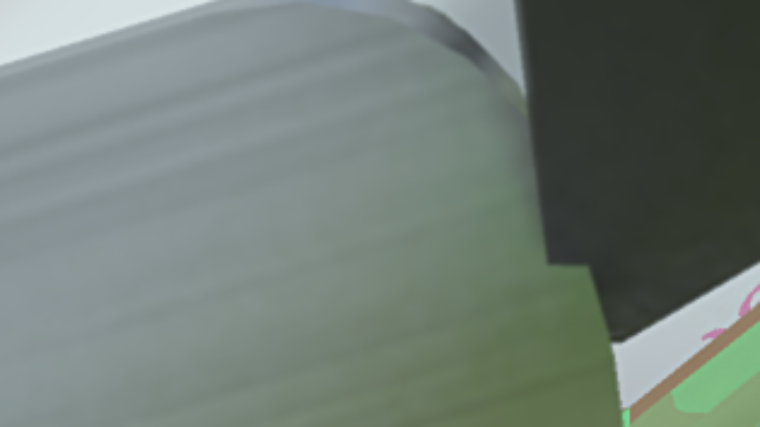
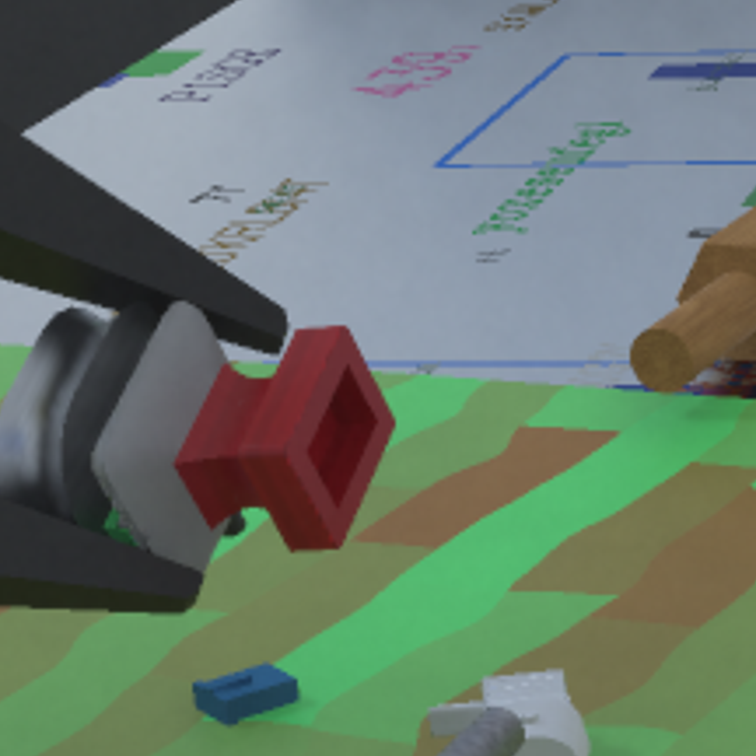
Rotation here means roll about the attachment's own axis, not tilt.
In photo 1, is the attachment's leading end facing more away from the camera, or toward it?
away
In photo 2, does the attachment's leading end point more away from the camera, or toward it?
toward
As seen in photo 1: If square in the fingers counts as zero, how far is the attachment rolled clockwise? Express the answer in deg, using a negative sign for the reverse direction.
-16
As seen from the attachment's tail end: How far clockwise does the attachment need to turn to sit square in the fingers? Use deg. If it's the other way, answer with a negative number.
+16
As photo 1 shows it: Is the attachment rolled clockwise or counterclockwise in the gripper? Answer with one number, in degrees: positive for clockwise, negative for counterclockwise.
-16
